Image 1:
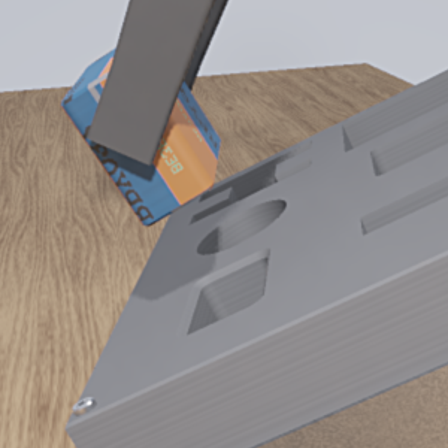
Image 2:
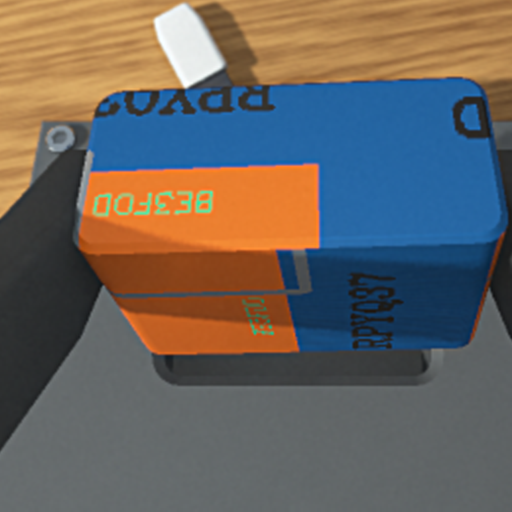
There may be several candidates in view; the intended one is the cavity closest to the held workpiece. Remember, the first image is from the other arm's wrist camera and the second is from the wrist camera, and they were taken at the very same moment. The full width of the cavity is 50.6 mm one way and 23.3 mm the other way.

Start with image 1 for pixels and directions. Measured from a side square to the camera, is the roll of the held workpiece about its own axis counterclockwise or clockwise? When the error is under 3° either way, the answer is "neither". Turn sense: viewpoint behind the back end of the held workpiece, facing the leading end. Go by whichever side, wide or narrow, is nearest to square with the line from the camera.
Clockwise
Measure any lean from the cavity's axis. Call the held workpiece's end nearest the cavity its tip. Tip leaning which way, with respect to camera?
Away from the camera.
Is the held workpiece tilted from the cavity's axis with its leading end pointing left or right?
Right
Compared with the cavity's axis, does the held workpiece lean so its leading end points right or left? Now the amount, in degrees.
Right, 6°
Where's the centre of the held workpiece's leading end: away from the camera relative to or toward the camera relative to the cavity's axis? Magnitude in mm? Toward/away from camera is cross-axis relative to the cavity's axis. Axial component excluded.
Away, 0.6 mm
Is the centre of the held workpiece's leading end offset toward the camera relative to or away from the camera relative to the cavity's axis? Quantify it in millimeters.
Away, 0.6 mm
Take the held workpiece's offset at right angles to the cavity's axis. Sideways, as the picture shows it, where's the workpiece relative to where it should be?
Too far right
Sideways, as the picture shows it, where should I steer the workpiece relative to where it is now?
Further left
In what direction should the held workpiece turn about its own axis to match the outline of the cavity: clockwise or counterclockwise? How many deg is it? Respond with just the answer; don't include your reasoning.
0°
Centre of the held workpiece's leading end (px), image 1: (185, 182)
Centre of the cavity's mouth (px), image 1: (225, 290)
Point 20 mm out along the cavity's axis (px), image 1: (193, 229)
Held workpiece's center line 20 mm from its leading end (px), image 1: (145, 121)
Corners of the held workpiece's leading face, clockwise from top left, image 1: (162, 177), (220, 142), (212, 188), (146, 228)
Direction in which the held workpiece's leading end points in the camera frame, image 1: [0.52, 0.75, 0.41]
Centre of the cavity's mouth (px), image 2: (297, 309)
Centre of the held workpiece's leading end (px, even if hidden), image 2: (307, 279)
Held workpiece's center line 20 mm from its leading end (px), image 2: (297, 223)
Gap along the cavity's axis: 32.3 mm
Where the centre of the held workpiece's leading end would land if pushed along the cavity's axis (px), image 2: (305, 331)
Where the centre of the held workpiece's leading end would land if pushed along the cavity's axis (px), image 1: (238, 283)
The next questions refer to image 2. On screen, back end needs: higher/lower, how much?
Lower, 5°
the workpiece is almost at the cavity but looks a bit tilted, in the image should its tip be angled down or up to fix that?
its tip should be angled up.
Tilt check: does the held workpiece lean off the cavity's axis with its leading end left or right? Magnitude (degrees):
Right, 4°
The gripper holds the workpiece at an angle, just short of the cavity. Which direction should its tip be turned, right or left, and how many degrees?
Left, 4 degrees
